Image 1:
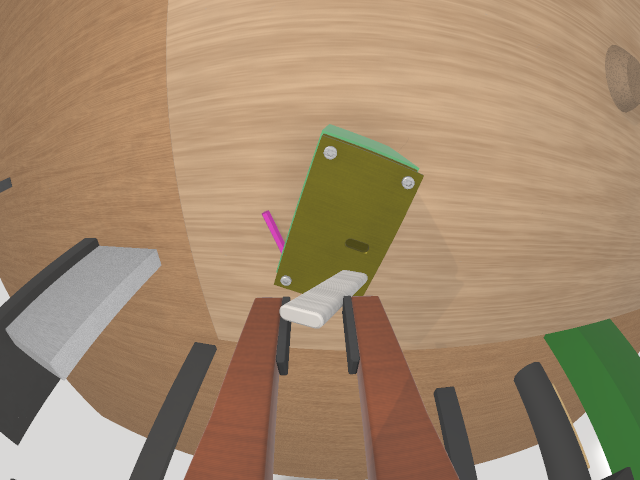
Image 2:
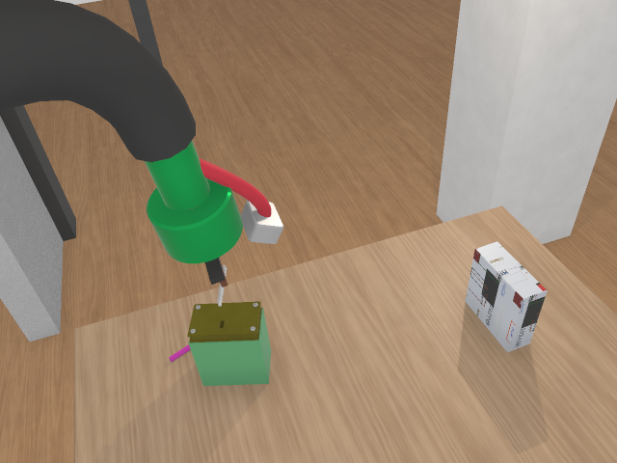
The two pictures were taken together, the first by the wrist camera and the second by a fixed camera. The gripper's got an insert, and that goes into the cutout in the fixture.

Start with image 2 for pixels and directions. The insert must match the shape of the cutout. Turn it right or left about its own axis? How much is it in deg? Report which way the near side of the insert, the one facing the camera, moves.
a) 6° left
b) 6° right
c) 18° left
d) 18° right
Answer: c
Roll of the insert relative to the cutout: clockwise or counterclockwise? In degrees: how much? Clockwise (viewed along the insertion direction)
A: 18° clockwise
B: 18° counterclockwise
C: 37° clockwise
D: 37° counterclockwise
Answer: B
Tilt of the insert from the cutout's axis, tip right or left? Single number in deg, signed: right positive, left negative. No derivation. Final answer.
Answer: -21
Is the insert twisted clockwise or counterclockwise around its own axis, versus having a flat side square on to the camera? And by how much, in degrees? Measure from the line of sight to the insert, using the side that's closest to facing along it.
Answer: Unclear from this view: probably between 10° clockwise and 23° counterclockwise. I'd look again from closer, or from another side.
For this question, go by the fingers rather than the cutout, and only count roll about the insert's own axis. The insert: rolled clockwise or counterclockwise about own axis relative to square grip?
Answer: Clockwise
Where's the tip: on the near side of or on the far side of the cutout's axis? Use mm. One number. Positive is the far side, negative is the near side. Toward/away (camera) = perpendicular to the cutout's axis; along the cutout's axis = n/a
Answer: 2.8
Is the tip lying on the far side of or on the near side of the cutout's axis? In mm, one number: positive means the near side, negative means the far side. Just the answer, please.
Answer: -2.8
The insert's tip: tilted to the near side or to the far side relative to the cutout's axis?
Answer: Near side
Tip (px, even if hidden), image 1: (354,276)
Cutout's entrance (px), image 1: (357,246)
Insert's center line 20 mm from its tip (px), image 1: (336,289)
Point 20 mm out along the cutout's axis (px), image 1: (359,270)
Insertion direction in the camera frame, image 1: [0.07, -0.45, 0.89]
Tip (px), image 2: (219,304)
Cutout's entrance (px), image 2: (221,324)
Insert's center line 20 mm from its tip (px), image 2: (221,287)
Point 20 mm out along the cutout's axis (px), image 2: (218,312)
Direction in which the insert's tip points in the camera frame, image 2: [-0.18, 0.94, 0.28]
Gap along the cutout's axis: 28.6 mm
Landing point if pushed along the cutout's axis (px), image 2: (223,321)
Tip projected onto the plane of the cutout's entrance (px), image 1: (351,240)
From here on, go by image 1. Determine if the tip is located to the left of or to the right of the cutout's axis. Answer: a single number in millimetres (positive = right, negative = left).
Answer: -2.4
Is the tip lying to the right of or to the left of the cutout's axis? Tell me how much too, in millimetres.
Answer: Left, 2.4 mm
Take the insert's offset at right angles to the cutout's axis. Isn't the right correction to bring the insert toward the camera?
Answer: No
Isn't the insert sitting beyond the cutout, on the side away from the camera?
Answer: No
